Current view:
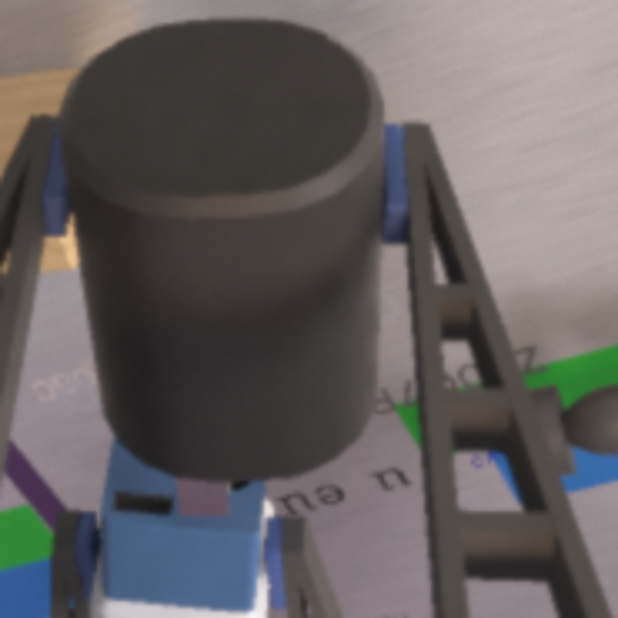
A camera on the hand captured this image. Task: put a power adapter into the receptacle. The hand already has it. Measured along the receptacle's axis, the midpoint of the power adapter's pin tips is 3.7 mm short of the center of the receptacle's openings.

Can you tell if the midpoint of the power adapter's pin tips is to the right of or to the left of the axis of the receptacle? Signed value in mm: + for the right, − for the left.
7.5
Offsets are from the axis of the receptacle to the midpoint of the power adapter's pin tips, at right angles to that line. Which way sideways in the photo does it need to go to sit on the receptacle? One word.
left
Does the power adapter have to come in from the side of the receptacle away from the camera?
No
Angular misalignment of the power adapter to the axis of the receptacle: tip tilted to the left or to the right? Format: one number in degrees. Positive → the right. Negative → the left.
4
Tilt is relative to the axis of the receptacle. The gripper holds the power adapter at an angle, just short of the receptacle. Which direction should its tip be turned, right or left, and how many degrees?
Left, 4 degrees
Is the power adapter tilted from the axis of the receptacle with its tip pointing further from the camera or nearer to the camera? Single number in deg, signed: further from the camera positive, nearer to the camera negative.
1
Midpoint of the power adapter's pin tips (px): (244, 468)
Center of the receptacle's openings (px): (187, 466)
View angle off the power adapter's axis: 34°
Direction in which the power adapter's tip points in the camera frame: [0.05, 0.76, 0.65]
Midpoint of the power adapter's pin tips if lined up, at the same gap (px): (187, 449)
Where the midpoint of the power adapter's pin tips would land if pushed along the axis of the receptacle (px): (243, 485)
